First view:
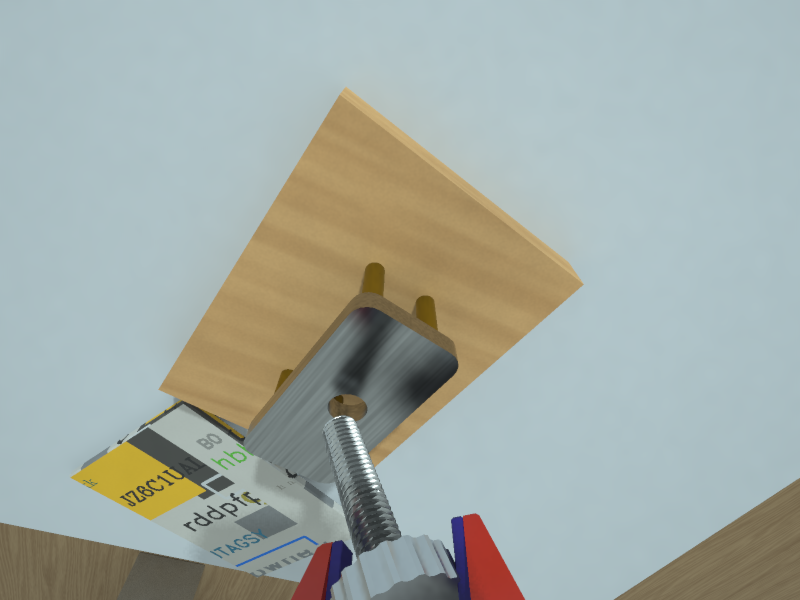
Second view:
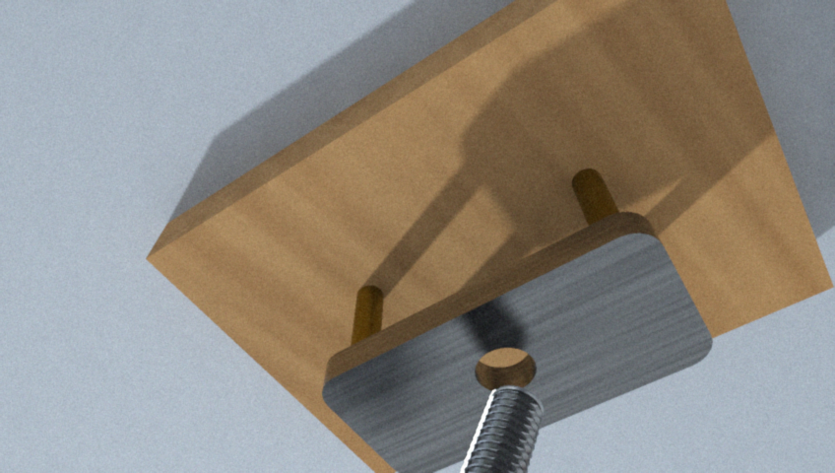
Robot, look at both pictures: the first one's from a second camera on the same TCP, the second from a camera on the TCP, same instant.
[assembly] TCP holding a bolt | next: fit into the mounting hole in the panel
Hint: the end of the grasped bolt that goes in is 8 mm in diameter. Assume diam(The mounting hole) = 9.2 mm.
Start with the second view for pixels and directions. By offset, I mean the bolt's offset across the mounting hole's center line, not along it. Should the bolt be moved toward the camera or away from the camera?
toward the camera

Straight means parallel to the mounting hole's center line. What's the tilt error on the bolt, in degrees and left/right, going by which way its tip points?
21° right

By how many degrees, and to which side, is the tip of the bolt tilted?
21° to the right

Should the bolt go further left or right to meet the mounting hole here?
left

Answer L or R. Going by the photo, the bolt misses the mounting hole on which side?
R
